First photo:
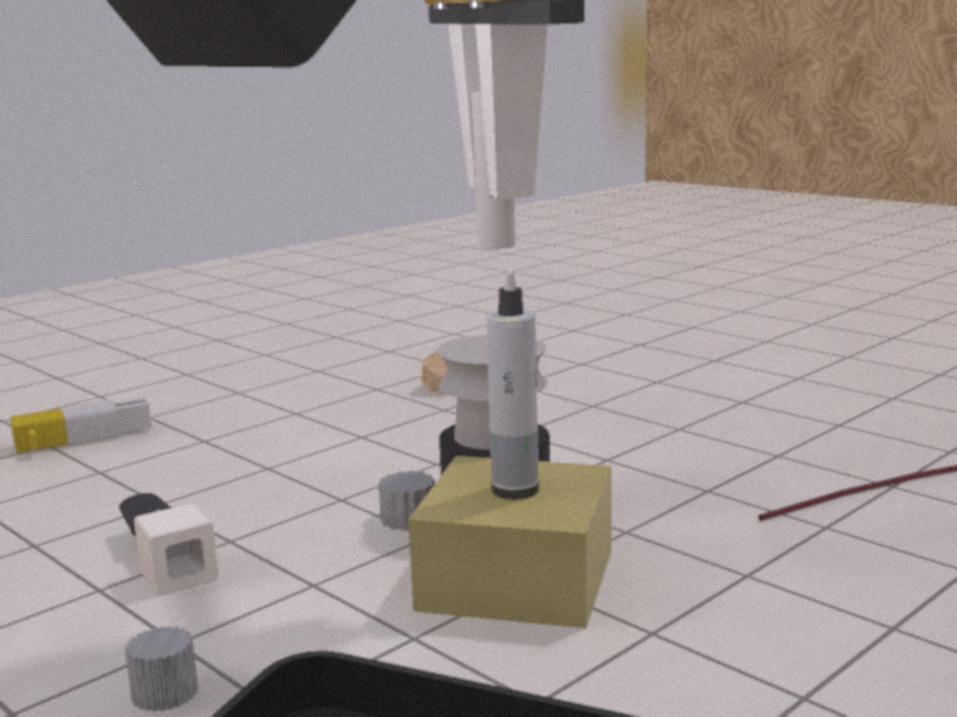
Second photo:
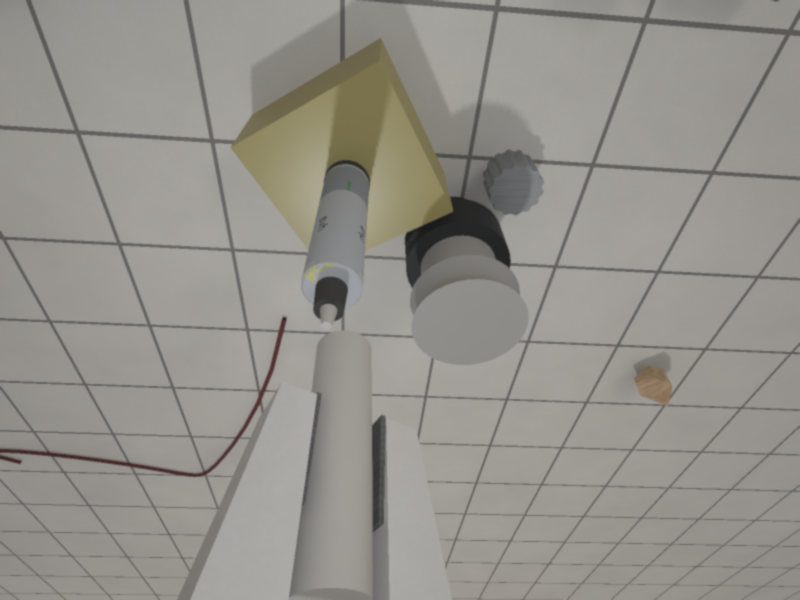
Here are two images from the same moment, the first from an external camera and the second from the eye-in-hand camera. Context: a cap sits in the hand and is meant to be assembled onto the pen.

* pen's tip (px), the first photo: (509, 272)
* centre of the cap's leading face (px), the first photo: (497, 246)
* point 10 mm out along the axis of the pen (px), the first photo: (509, 239)
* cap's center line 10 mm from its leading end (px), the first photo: (495, 213)
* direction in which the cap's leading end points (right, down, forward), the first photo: [0.04, 0.97, 0.25]
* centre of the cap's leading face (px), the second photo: (344, 349)
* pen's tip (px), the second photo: (326, 325)
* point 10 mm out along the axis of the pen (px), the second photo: (321, 359)
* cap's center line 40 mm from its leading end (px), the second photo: (332, 557)
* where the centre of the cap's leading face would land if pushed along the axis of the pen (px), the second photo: (346, 324)
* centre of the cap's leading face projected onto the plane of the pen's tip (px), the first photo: (497, 270)
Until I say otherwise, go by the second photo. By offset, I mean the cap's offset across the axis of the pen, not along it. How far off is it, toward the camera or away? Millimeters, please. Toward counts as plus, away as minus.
+1.1 mm
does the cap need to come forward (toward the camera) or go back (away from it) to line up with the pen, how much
back, 1.1 mm
